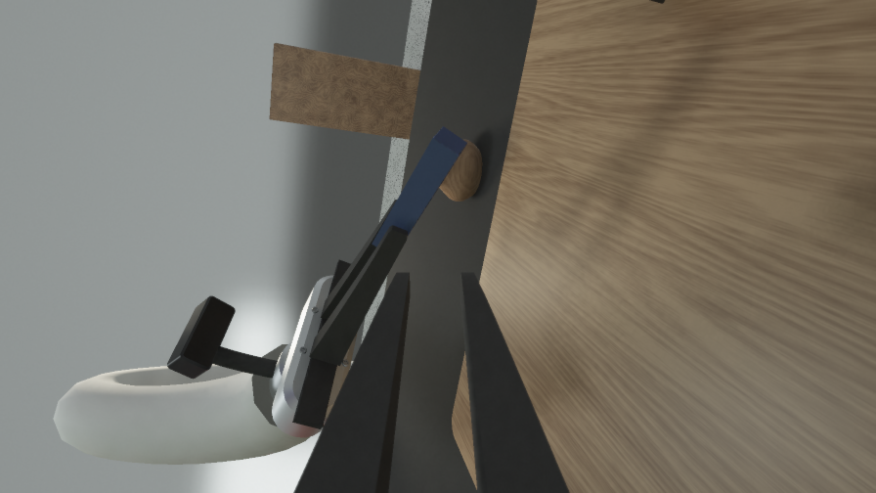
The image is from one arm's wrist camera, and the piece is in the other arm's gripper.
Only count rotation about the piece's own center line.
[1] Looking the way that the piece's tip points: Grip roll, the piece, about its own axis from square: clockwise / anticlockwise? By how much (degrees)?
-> anticlockwise, 19°

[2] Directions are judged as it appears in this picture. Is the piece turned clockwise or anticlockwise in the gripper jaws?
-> clockwise

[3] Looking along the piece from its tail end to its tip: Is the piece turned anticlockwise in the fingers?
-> yes

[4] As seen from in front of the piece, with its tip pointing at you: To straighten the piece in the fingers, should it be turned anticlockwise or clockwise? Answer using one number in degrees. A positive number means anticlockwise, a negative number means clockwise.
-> 19
